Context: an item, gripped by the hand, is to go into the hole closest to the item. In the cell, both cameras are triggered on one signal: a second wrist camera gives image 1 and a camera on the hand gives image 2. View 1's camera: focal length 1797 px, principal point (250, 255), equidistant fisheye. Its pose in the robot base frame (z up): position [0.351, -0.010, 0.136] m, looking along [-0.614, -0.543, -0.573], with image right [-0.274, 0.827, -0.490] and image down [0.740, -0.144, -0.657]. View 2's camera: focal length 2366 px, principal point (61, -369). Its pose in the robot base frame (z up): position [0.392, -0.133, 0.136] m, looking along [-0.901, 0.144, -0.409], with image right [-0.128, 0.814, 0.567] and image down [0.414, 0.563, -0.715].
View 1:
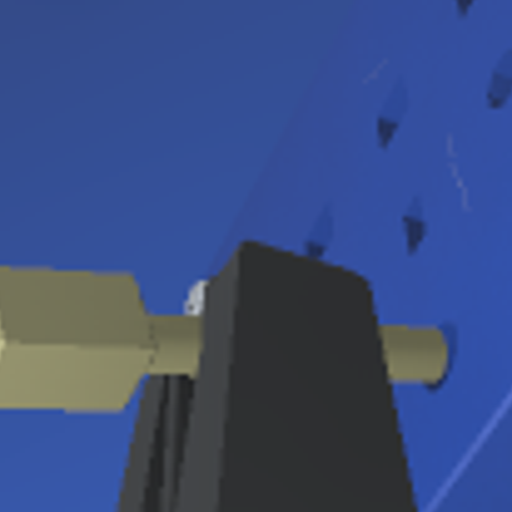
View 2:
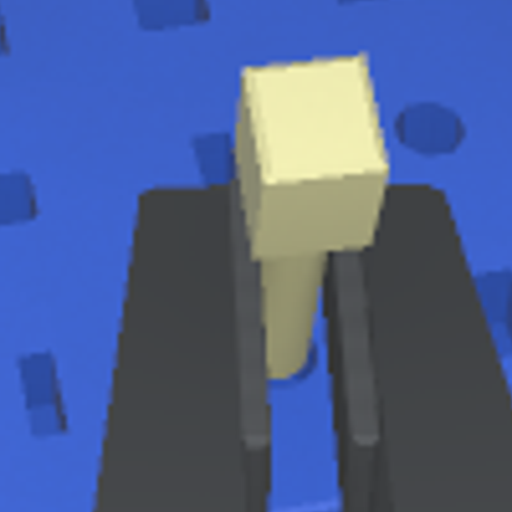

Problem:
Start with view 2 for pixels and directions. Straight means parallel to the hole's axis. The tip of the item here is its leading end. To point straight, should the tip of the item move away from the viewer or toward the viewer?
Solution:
toward
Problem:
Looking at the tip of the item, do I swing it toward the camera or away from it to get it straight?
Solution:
Toward
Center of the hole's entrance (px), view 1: (439, 356)
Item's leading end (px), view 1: (431, 354)
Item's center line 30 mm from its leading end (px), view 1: (59, 340)
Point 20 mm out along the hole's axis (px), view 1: (193, 284)
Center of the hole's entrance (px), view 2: (275, 353)
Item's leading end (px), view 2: (275, 347)
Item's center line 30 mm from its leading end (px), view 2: (307, 161)
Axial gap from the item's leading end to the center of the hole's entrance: 0.08 cm
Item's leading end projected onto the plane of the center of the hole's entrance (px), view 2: (275, 354)
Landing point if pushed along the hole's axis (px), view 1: (439, 357)
